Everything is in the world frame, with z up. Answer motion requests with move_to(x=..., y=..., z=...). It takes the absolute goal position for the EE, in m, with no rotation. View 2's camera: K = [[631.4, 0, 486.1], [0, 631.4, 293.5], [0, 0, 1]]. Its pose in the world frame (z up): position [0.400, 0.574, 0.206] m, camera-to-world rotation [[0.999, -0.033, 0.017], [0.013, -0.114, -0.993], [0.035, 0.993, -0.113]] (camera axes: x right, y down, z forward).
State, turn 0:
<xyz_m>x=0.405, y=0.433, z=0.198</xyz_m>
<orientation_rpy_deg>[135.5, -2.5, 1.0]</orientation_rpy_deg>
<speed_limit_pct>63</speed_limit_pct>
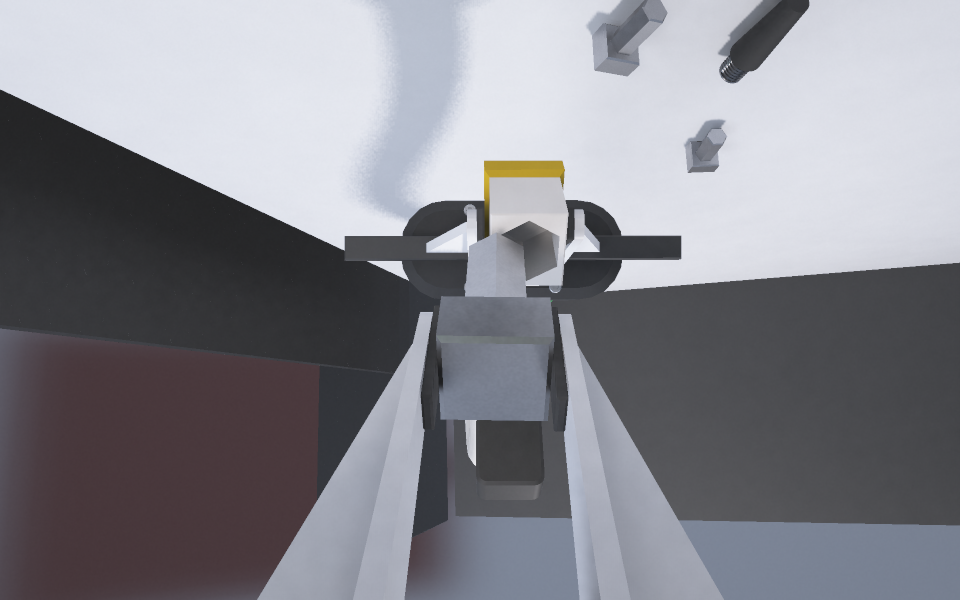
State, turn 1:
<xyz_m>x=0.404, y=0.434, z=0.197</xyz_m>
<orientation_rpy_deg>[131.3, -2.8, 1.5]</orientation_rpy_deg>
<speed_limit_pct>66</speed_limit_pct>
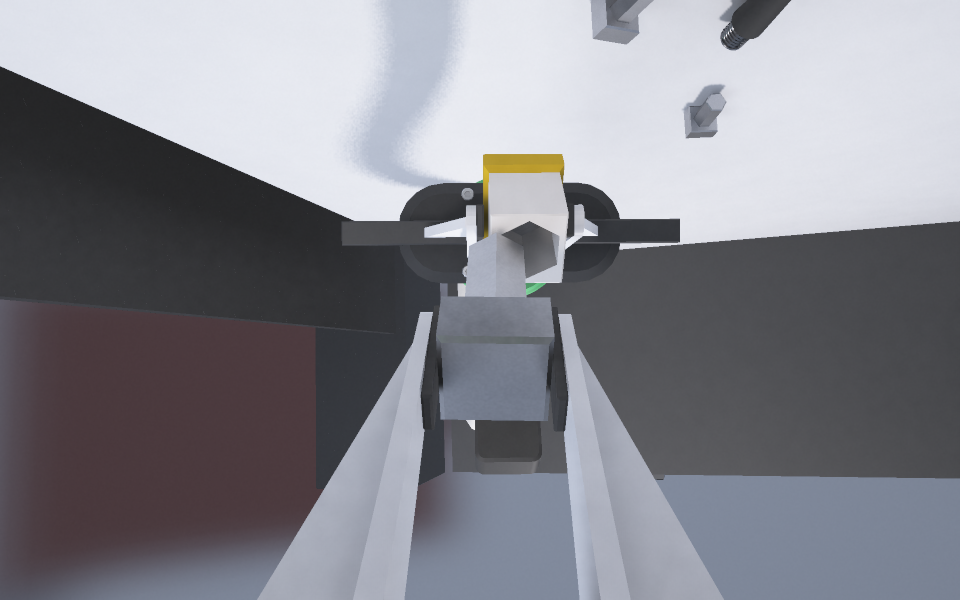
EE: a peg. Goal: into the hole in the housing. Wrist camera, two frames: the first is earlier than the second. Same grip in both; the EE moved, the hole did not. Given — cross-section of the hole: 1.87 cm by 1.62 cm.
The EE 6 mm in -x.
move_to(x=0.398, y=0.434, z=0.197)

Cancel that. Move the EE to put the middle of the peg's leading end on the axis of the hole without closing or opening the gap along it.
move_to(x=0.412, y=0.434, z=0.197)
